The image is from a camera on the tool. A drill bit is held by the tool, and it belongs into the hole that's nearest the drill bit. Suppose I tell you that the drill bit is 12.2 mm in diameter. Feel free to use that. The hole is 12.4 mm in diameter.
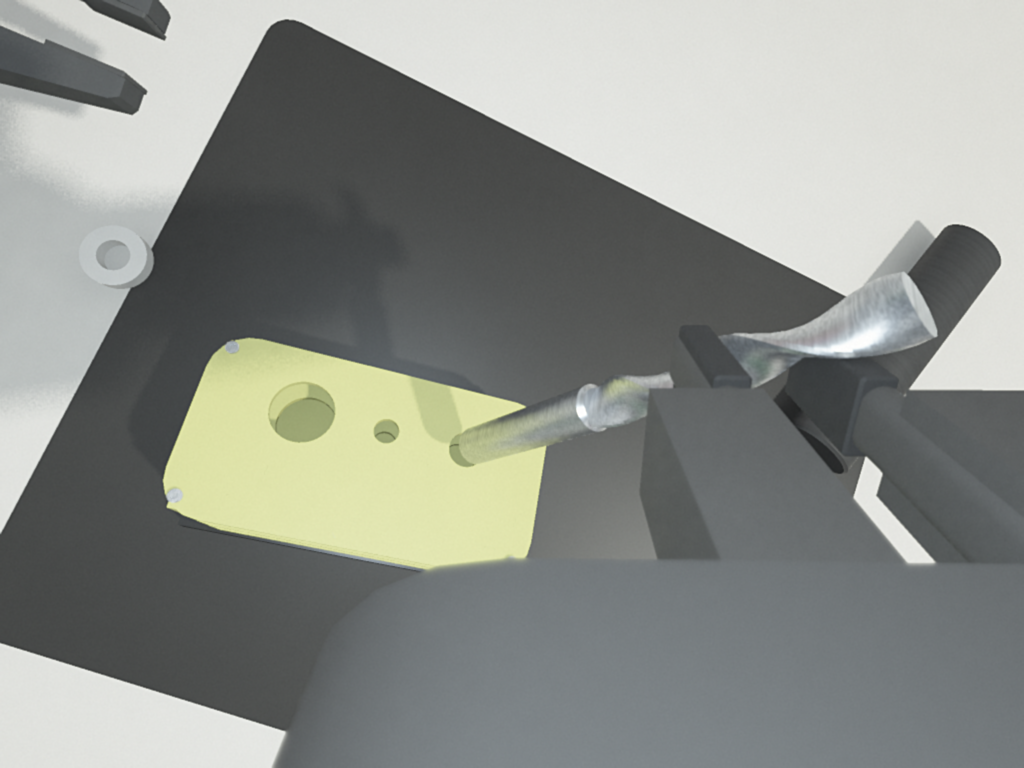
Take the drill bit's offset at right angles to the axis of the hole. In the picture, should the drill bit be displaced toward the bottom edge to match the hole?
No
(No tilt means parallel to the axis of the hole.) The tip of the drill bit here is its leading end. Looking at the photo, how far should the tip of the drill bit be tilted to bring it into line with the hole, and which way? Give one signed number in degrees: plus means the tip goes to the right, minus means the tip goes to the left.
21°
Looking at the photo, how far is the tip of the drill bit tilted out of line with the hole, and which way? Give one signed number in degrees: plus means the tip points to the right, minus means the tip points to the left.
-21°
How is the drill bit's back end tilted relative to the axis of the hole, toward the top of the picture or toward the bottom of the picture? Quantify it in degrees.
down, 1°
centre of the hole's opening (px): [466, 449]
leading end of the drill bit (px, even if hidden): [473, 446]
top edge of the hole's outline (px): [466, 432]
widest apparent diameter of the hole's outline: 35 px
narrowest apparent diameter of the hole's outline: 34 px
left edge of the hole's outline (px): [448, 448]
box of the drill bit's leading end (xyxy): [460, 431, 485, 460]
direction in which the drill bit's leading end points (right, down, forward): [-0.59, 0.25, 0.77]
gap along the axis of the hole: 14 mm
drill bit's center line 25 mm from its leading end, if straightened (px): [488, 427]
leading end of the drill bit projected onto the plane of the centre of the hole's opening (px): [466, 454]
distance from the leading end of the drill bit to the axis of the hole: 2 mm
